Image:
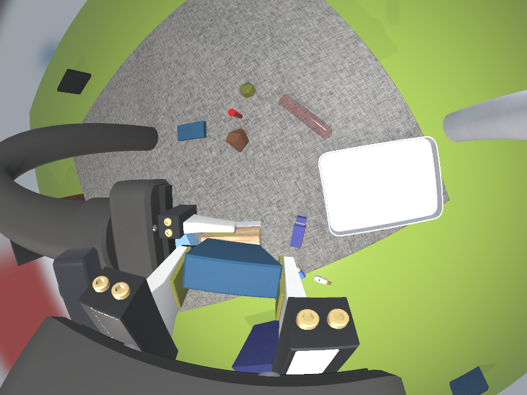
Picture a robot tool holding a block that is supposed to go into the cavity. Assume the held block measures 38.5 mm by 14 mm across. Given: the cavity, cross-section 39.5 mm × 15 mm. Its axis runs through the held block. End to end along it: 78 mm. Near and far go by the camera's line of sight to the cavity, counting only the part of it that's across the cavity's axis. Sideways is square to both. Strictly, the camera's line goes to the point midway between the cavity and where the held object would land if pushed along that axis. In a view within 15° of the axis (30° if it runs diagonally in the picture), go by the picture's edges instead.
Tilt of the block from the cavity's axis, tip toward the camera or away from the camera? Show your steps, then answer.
If it were straight, the block would be seen about 24° from end-on
It's seen about 8° from end-on
Its rear end leans 24 - 8 = 16° toward the camera, so its tip points away from the camera
Answer: away
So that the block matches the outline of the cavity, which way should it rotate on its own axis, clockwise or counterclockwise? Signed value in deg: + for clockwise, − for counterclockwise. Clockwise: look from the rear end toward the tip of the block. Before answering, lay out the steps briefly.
Across its tip, its midline runs from (207, 247) to (257, 253)
Matched to the cavity, that would run from (207, 252) to (257, 248)
So it's rolled about 11° clockwise
Answer: -11
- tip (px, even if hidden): (232, 250)
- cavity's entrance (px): (230, 249)
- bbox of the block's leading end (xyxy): [206, 239, 258, 261]
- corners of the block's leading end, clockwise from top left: (208, 239), (258, 245), (256, 261), (206, 255)
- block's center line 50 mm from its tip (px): (232, 264)
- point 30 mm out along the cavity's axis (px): (222, 265)
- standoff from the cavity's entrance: 4.4 mm
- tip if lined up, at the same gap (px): (229, 251)
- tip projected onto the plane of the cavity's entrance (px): (233, 248)
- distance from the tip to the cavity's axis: 2.3 mm
